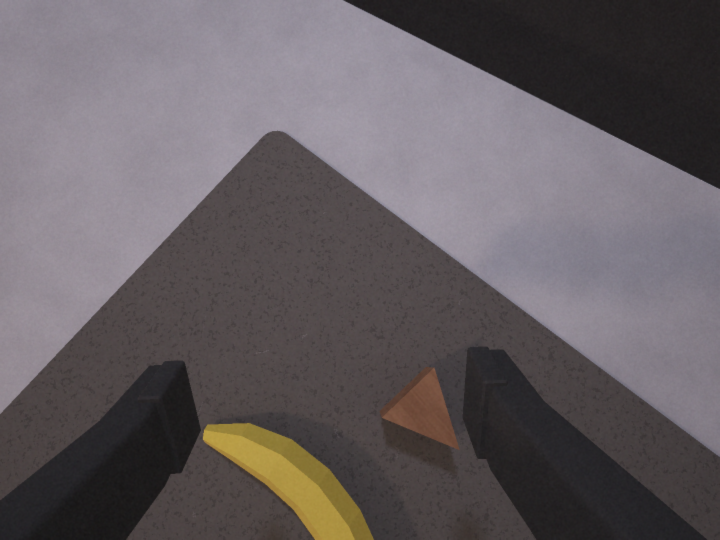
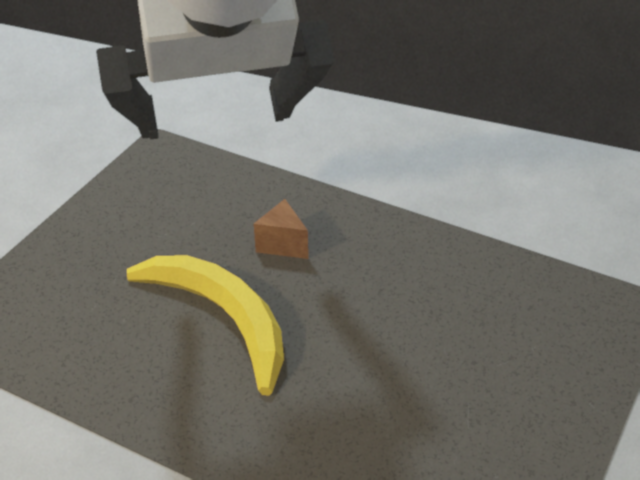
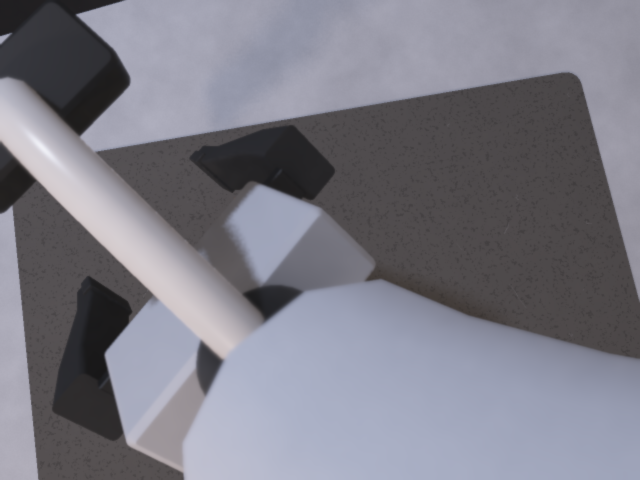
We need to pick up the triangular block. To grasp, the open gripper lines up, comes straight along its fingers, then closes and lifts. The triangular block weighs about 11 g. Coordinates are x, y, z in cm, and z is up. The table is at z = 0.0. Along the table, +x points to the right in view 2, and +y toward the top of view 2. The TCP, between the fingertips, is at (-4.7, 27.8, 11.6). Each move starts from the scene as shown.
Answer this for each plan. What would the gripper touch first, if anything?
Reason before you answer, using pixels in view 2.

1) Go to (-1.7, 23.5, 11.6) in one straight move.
Path of the gripper's tip: (214, 112) to (254, 150)
Height above the table: 11.6 cm to 11.6 cm
Nothing is in the way.
Answer: Nothing

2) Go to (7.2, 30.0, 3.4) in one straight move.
Path of the gripper's tip: (214, 112) to (383, 185)
Height above the table: 11.6 cm to 3.4 cm
Nothing is in the way.
Answer: Nothing
